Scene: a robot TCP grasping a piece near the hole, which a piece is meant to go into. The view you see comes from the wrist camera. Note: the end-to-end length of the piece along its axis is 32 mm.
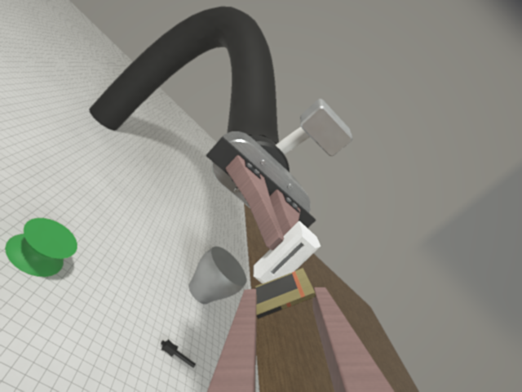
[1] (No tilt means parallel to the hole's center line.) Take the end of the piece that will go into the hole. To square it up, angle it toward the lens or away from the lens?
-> Toward the lens

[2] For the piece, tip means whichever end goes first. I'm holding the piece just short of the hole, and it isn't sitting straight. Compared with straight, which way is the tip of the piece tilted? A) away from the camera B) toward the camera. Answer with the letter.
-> A

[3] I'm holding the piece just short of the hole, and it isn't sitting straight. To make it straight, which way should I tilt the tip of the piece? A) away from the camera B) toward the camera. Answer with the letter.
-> B

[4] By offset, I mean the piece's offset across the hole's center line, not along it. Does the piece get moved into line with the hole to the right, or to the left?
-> right

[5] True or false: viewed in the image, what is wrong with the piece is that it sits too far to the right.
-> False

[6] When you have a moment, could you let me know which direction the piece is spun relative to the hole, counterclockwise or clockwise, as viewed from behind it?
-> Clockwise

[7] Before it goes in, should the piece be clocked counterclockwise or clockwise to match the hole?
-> counterclockwise

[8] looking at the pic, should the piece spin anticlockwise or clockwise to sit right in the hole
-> anticlockwise

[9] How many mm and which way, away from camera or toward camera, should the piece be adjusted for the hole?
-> 3 mm away from the camera.

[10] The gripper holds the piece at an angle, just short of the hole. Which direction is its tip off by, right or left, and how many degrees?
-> Left, 2 degrees

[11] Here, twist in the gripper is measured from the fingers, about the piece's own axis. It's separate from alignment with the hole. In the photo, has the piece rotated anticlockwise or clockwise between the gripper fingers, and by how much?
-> It has rotated 20° anticlockwise between the fingers.

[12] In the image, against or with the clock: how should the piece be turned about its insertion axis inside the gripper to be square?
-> with the clock

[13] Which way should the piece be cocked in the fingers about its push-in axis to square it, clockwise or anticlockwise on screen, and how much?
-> clockwise, 20°
